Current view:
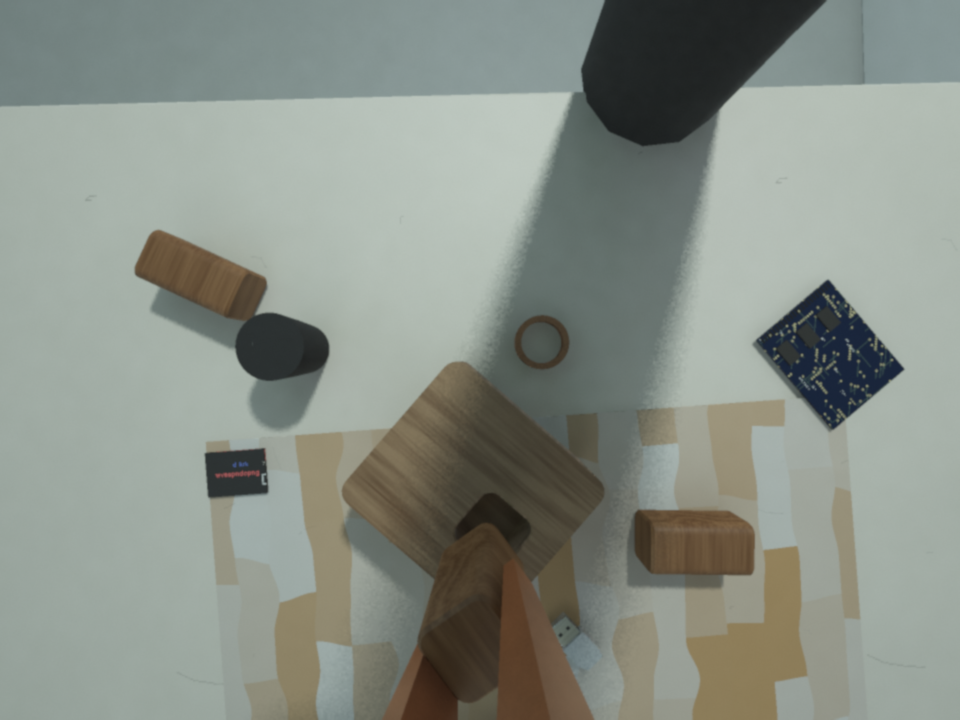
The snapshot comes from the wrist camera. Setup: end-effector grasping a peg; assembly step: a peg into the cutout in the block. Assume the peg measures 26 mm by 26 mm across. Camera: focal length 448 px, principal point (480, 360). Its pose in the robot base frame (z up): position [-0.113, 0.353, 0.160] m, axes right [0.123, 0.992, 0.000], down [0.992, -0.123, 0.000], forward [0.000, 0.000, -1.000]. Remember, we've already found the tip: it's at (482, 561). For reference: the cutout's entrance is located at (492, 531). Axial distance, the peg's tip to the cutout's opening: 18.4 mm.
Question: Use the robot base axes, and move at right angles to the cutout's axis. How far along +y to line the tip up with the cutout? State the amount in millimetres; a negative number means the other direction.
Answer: 5

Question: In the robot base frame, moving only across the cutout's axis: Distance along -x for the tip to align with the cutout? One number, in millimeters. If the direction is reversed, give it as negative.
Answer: 4

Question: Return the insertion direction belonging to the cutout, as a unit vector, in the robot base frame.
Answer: [0.00, 0.00, -1.00]

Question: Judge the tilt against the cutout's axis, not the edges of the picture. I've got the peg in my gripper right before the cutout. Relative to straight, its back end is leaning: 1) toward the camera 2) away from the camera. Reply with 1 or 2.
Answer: 2

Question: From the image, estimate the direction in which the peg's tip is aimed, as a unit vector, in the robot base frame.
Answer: [-0.05, 0.06, -1.00]

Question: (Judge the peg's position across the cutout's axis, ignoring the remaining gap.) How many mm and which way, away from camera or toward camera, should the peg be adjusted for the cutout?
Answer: 5 mm toward the camera.

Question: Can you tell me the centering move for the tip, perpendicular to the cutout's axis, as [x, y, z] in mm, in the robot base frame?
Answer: [-4.2, 5.1, 0.0]

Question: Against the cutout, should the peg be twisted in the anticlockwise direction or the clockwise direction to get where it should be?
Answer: anticlockwise

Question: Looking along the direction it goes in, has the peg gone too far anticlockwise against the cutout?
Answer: No

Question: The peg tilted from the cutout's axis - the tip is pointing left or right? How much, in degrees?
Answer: 3° right

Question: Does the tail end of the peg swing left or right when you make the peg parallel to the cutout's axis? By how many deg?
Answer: 3° right
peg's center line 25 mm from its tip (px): (478, 599)
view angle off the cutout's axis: 21°
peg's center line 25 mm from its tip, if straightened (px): (483, 595)
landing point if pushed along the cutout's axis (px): (482, 542)
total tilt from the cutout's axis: 5°
